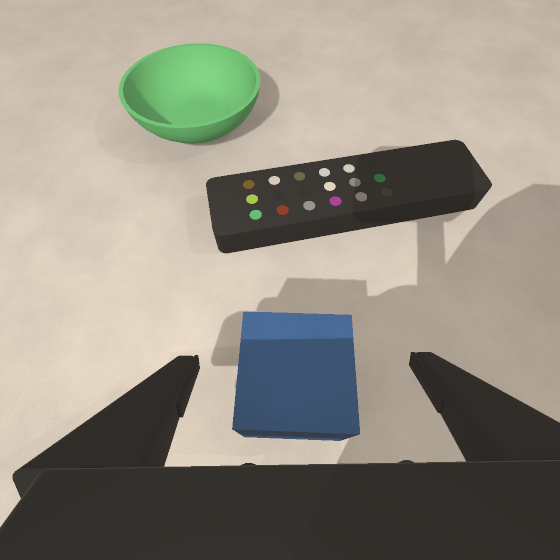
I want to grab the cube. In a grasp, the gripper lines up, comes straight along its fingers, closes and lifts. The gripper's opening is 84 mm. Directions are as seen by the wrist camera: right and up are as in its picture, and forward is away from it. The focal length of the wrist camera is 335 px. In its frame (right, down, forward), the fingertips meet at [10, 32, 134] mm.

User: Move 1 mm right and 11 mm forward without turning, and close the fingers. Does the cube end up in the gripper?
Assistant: Yes

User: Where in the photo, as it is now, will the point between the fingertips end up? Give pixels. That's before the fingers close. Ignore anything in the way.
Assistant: [304, 354]
